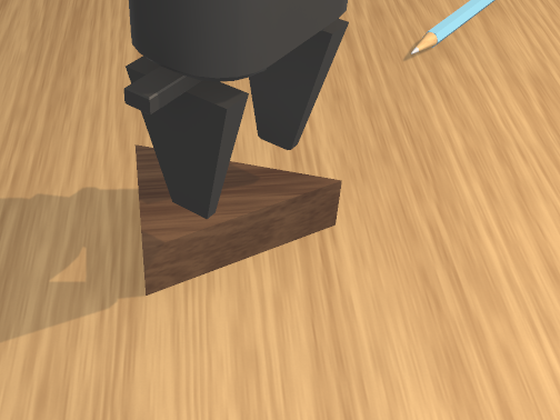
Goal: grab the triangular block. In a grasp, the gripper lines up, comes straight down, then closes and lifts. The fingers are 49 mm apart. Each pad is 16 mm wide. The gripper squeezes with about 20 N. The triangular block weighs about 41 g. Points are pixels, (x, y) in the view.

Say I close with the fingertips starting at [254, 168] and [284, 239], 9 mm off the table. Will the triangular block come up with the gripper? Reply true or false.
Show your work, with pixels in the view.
Way in: clear.
The fingers overlap it by 15 mm from their tips.
Width at the pads: 30 mm
Once gripped, the pads press on it about 25° from head-on.
Weight: about 41 g
Center of mass: [207, 212], 27 mm horizontally from the middle of where it's gripped
The pads can hold that.
Answer: true
